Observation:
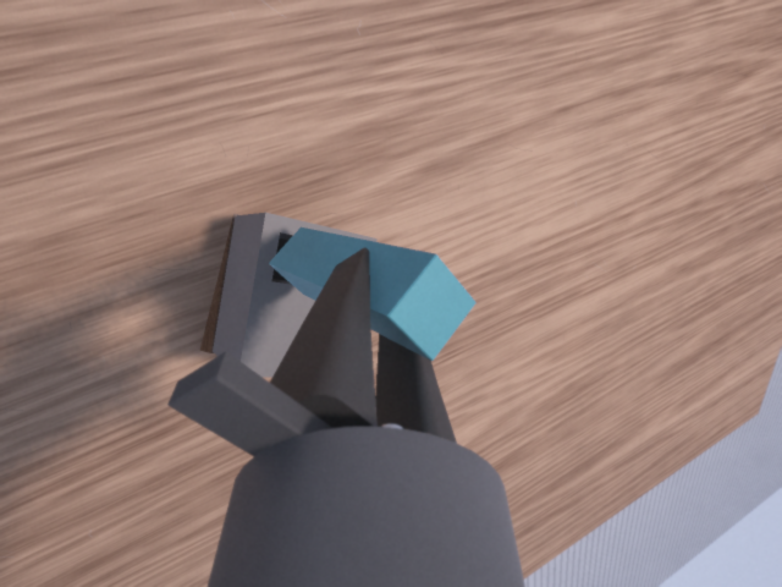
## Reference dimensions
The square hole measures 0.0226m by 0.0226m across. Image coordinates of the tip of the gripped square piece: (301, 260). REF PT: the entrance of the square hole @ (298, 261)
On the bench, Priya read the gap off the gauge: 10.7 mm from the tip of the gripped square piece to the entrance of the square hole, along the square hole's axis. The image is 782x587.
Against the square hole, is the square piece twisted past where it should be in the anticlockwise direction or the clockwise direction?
clockwise
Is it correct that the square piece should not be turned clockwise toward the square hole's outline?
Yes
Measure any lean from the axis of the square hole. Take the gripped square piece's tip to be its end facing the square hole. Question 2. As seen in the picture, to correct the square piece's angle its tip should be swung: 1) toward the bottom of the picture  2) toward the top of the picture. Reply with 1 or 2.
1
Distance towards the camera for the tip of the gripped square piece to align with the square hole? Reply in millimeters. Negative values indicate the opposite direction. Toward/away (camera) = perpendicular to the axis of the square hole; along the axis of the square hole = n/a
-3.1
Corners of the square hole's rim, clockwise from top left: (280, 232), (324, 242), (316, 288), (271, 281)
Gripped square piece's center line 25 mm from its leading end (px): (324, 269)
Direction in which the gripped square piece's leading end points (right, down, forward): [-0.52, -0.19, 0.83]
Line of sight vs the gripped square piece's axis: 23 deg
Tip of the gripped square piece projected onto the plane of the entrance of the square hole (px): (292, 259)
